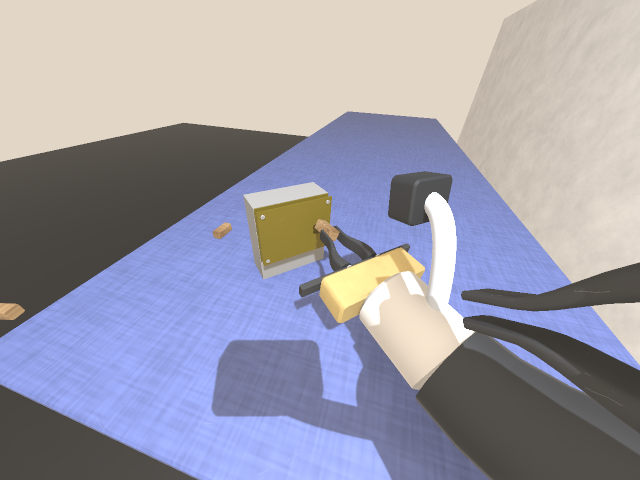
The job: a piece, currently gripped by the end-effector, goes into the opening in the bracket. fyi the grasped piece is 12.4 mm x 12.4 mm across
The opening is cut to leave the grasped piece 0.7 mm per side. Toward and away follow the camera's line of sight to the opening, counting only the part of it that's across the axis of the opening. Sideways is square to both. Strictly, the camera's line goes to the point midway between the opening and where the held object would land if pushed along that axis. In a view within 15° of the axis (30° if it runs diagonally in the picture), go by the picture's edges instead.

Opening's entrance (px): [318, 228]
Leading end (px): [320, 224]
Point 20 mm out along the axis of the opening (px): [327, 237]
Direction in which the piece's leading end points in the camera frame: [-0.51, -0.49, 0.70]
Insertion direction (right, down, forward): [-0.50, -0.54, 0.68]
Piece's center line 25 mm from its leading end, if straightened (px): [331, 235]
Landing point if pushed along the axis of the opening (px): [319, 223]

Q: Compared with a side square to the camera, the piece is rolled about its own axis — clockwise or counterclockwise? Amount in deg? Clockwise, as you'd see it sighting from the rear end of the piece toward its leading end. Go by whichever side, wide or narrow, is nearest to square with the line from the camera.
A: Can't tell exactly from this view: probably between 2° clockwise and 31° counterclockwise. I'd look again from closer, or from another side.

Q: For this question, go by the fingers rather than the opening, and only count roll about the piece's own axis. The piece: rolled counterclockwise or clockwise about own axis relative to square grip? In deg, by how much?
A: Can't tell exactly from this view: probably between 41° clockwise and 9° clockwise. A closer look or another angle would help.

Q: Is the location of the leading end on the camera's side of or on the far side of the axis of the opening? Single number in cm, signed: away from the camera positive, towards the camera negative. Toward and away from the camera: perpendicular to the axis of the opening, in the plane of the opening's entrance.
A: -0.36

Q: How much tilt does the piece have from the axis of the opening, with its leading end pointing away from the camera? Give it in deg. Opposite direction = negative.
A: 2

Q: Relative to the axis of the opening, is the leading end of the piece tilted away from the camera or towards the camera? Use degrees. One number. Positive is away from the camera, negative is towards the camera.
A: 2

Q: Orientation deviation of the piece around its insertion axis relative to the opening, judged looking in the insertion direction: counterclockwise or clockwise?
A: clockwise

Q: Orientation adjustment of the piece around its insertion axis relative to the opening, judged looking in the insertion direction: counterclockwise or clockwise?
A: counterclockwise
